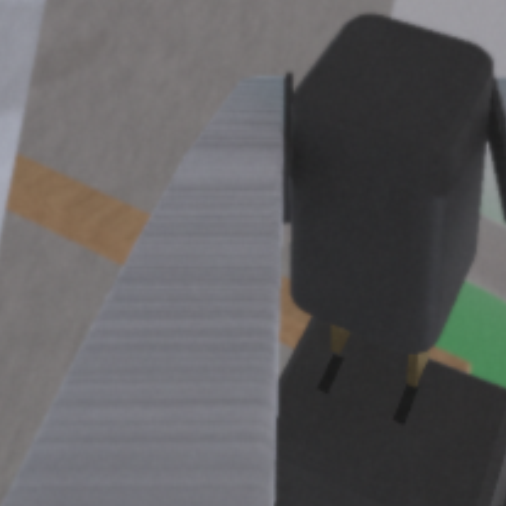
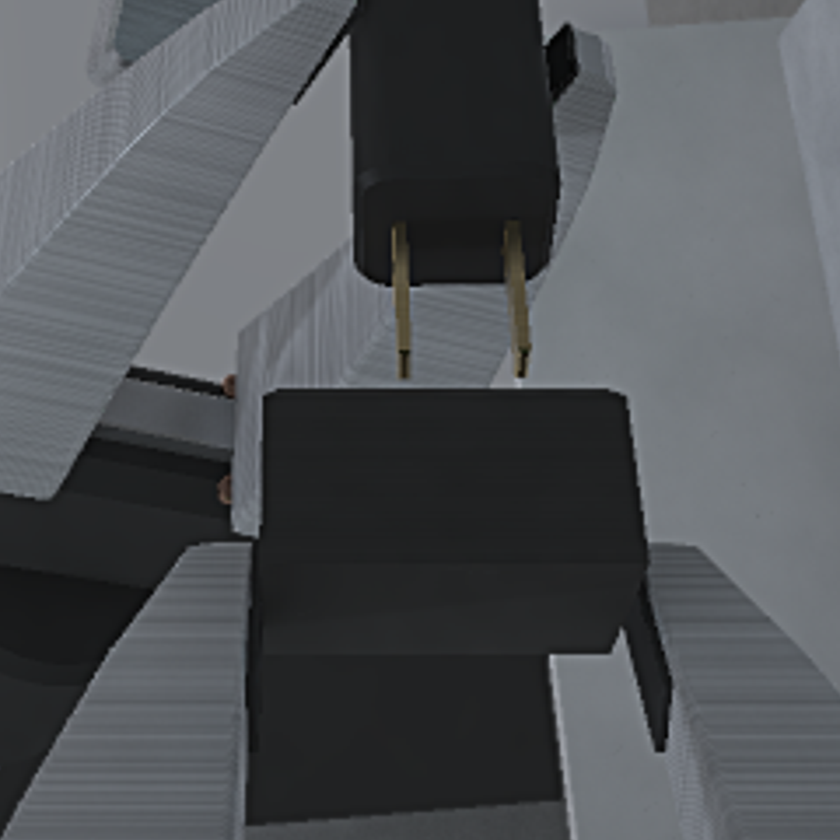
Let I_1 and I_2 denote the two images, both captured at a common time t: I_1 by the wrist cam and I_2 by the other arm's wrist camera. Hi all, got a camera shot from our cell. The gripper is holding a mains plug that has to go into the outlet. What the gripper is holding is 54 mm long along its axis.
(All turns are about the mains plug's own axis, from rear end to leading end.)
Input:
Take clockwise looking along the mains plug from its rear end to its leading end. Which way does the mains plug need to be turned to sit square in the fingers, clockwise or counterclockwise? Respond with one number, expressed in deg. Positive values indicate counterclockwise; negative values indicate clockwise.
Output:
26.4
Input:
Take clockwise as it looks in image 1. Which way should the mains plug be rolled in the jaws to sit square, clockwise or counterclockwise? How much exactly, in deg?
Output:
Counterclockwise, 26.4°
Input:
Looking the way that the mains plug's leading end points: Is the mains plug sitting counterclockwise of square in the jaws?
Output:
No
